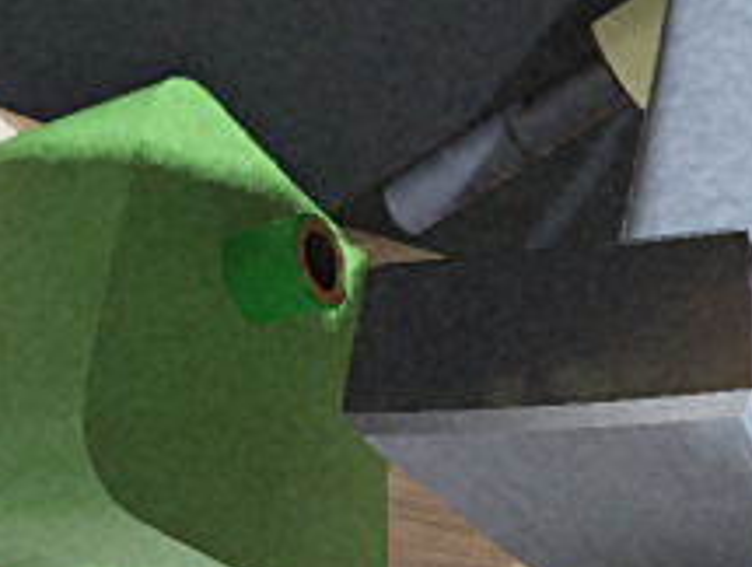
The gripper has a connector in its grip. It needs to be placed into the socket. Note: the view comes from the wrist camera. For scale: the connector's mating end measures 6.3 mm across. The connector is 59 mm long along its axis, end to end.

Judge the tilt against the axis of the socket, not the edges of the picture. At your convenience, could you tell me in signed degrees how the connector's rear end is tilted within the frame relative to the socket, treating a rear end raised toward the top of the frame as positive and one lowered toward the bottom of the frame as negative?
+15°
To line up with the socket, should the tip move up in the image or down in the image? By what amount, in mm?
Down, 3.0 mm
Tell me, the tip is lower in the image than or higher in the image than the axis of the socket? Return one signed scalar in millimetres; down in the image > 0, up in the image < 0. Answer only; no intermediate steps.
-3.0
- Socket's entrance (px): (320, 261)
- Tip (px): (395, 212)
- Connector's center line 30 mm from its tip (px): (623, 68)
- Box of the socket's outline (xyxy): [303, 230, 337, 291]
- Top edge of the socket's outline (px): (312, 230)
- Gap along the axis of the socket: 10.9 mm
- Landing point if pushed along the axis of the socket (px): (312, 235)
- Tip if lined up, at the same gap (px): (404, 239)
